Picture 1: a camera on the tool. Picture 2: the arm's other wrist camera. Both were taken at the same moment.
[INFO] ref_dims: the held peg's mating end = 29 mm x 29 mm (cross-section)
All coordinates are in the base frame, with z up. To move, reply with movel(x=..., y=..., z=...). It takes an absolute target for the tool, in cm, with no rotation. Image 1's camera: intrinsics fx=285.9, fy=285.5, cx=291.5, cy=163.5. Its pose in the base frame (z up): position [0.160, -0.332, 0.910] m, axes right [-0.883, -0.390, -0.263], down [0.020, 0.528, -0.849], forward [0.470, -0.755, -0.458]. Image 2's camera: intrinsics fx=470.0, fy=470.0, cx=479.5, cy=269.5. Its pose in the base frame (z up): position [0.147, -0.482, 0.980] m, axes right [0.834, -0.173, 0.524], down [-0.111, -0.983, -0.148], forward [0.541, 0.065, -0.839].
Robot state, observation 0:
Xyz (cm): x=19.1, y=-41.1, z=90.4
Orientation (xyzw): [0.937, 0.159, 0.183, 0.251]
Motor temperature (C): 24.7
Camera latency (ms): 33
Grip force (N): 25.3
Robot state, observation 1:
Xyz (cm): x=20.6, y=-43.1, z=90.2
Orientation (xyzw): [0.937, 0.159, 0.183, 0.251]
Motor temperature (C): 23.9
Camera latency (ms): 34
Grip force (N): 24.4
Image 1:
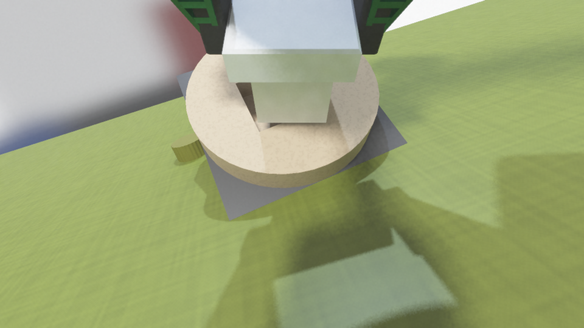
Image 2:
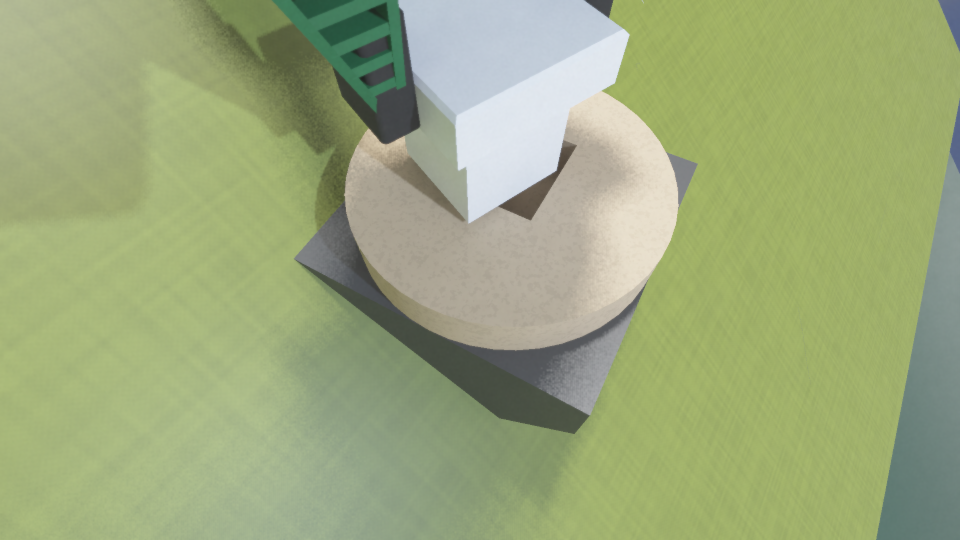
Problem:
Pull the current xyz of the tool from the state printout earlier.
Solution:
x=20.6, y=-43.1, z=90.2

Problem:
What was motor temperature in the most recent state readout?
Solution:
23.9 C

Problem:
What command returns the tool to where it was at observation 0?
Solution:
movel(x=19.1, y=-41.1, z=90.4)
